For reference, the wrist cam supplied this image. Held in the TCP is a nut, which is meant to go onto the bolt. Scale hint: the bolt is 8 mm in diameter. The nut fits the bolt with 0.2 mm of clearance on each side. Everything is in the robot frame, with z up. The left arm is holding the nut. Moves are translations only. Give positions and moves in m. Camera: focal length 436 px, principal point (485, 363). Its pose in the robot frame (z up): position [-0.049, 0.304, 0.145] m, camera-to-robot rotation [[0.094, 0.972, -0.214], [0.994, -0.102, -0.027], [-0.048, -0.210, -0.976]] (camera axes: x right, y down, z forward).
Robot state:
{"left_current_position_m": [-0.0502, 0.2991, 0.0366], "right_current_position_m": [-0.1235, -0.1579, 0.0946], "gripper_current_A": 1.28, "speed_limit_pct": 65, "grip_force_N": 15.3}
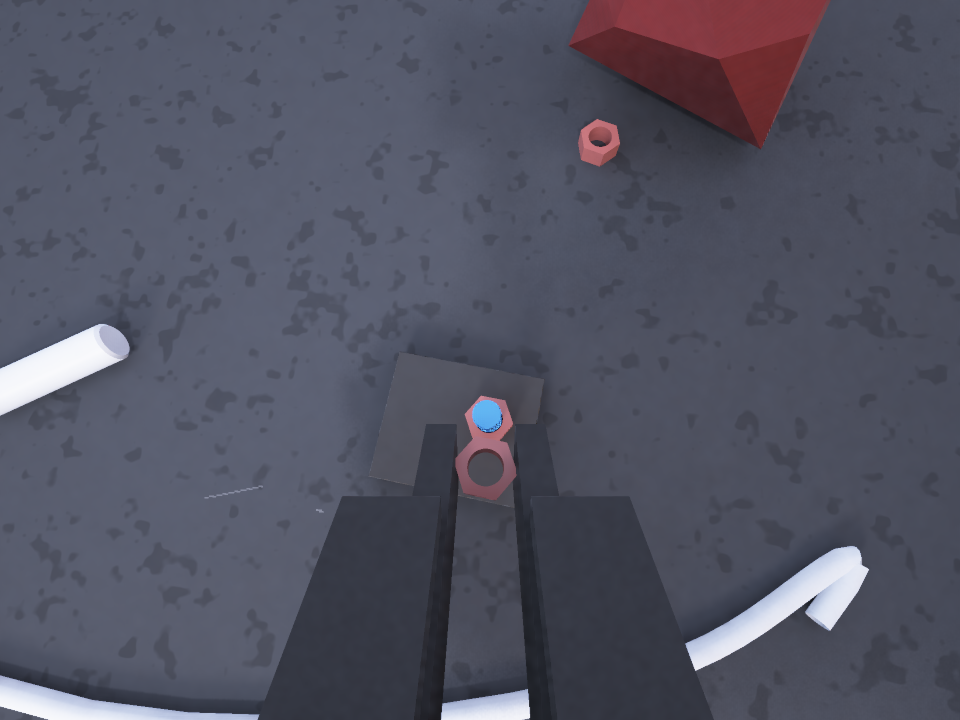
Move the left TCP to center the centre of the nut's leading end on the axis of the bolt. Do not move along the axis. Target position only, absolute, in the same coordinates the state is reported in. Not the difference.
[-0.0643, 0.3003, 0.0366]

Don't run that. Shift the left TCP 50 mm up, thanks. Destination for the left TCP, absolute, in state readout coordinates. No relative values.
[-0.0502, 0.2991, 0.0866]
